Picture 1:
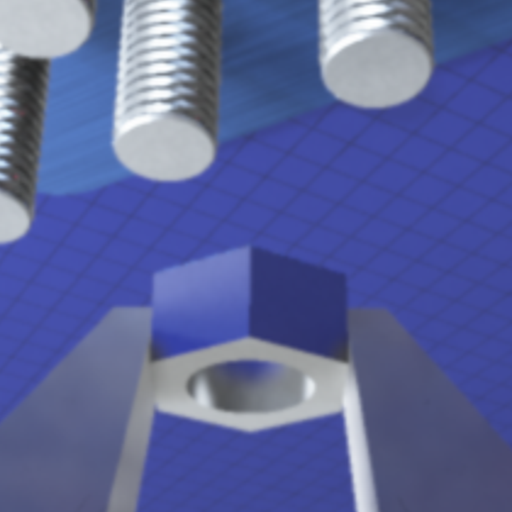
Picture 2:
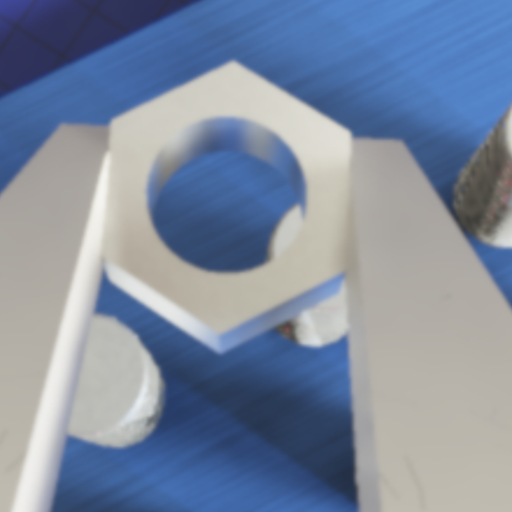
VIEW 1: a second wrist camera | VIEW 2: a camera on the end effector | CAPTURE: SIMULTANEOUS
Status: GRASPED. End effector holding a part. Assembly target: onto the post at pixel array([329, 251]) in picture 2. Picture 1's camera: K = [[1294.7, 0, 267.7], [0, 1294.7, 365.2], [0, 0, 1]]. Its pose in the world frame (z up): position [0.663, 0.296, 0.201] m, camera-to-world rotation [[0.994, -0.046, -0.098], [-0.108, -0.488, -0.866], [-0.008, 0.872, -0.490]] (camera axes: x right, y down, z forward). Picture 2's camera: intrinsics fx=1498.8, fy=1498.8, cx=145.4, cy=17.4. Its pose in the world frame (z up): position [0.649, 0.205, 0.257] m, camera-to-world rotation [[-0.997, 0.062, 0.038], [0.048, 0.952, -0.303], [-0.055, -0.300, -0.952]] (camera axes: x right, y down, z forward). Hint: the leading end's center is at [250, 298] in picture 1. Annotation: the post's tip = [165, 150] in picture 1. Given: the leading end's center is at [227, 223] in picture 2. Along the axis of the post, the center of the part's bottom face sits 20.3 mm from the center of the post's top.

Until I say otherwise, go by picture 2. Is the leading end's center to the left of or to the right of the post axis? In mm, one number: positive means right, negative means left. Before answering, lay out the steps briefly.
Leading end at [227, 223], post at [329, 251]
Gap along the axis ≈ 20.3 mm
Pushed straight on, it lands at [228, 258]
Its miss has a component of 101.6 px left
Scale that way ≈ 10.2 px/mm
Offset = 101.6 / 10.2 = 10.0 mm
Answer: -10.0
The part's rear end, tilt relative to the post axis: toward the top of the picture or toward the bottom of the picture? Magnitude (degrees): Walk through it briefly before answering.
Leading end at [227, 223]
10 mm back along its center line: [226, 194]
If it were straight, that would be at [226, 201]
The difference has a component of 7.4 px toward the top of the picture
At about 12.49 px/mm, that's 7.4 / 12.49 = 0.6 mm
Its rear end leans asin(0.6 / 10) = 3° that way, so its leading end points toward the bottom of the picture
Answer: Up, 3°
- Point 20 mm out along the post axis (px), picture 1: [156, 301]
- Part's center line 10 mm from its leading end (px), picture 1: [249, 386]
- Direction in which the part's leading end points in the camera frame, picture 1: [0.00, -0.90, 0.44]
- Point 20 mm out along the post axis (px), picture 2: [343, 216]
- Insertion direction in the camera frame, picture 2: [0.06, 0.30, 0.95]
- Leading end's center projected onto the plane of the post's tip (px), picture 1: [253, 144]
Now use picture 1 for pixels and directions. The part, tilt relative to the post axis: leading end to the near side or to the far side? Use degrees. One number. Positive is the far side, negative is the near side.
-3
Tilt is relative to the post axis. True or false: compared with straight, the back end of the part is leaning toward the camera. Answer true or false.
false
